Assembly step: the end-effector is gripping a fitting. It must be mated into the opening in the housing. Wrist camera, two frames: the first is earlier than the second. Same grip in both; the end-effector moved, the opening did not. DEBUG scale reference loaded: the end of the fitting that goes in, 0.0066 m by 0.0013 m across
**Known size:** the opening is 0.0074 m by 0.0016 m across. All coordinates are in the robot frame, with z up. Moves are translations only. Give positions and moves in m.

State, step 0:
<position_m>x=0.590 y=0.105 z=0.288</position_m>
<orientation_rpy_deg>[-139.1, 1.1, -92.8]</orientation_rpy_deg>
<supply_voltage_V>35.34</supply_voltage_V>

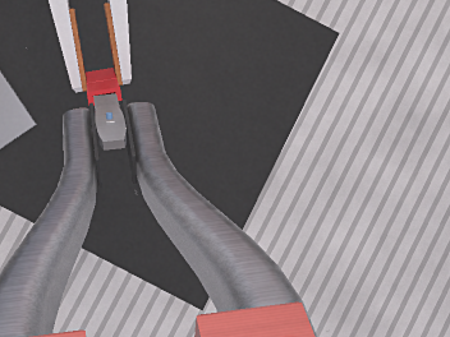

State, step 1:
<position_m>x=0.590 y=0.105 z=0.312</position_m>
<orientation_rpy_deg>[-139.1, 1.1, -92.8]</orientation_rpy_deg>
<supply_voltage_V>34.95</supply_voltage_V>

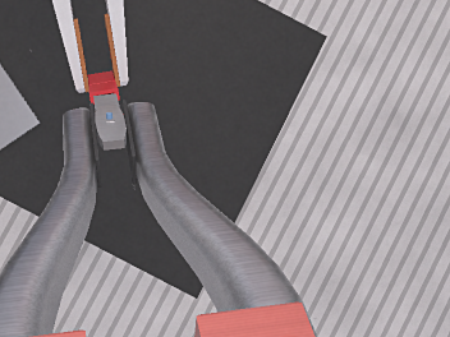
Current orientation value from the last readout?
[-139.1, 1.1, -92.8]
